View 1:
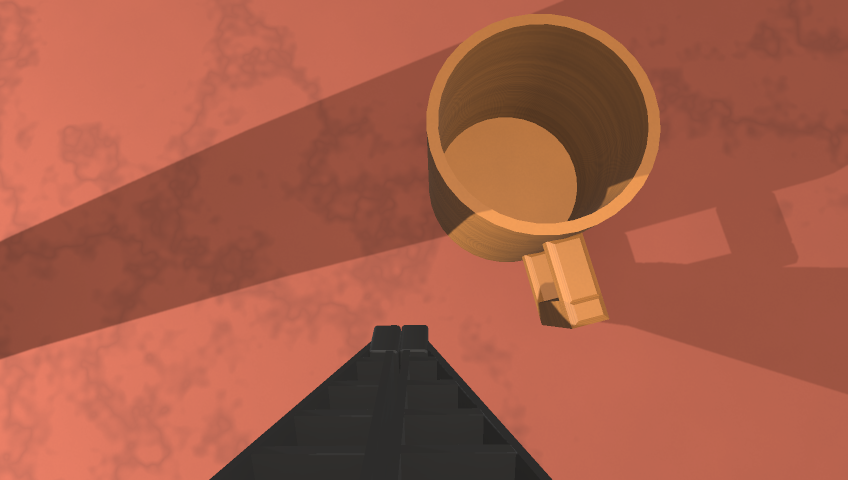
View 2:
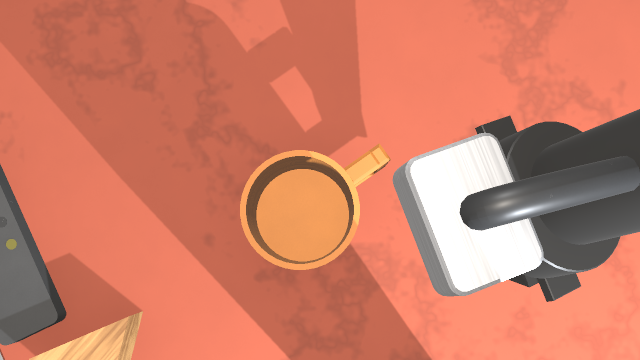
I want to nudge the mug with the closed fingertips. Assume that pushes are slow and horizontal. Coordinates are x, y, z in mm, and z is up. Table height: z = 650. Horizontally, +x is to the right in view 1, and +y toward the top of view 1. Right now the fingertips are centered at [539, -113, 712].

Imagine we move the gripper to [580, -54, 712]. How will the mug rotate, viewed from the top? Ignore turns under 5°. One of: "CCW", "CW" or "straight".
straight

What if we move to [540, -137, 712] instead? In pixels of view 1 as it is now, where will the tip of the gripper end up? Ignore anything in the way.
[403, 436]
